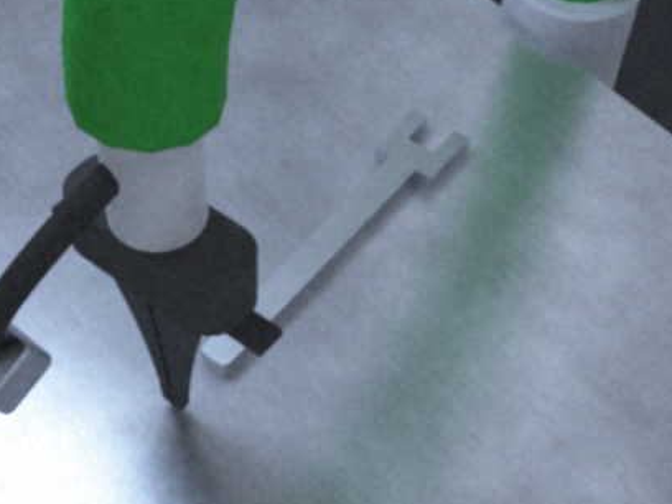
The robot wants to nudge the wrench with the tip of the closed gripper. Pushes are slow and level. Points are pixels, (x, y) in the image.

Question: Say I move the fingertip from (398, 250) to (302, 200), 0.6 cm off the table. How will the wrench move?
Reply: It slides, and turns counterclockwise by about 15° (seen from above).
